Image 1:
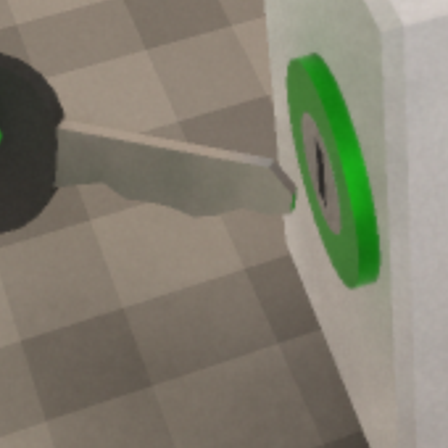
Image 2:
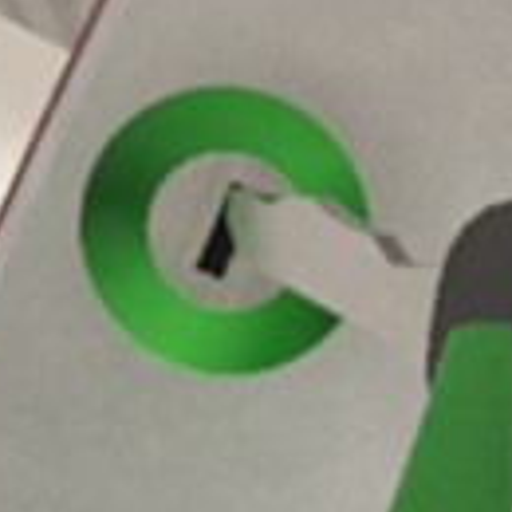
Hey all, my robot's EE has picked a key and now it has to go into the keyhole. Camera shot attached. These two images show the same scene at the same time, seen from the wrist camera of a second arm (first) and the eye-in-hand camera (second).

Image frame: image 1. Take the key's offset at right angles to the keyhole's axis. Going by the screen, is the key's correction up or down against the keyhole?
The correction is up on the screen.
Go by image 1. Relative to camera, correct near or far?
Near
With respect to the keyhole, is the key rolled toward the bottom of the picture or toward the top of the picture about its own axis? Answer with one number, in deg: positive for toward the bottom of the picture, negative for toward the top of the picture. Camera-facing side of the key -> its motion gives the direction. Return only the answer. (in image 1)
-20
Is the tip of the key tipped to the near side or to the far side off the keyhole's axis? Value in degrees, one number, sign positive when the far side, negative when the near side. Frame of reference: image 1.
-20
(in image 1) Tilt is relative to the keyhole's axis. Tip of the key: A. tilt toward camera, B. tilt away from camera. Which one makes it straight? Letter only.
B
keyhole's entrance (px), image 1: (321, 173)
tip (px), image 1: (293, 201)
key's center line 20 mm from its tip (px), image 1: (124, 168)
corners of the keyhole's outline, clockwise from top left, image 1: (315, 136), (323, 154), (327, 209), (319, 191)
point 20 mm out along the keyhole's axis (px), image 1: (148, 220)
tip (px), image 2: (239, 202)
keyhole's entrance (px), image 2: (227, 231)
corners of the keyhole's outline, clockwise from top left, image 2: (232, 180), (261, 193), (222, 282), (193, 268)
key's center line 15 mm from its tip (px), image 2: (342, 256)
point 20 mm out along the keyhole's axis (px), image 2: (255, 240)
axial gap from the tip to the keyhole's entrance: 4 mm
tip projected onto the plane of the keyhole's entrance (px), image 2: (235, 201)
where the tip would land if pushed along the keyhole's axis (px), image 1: (323, 192)
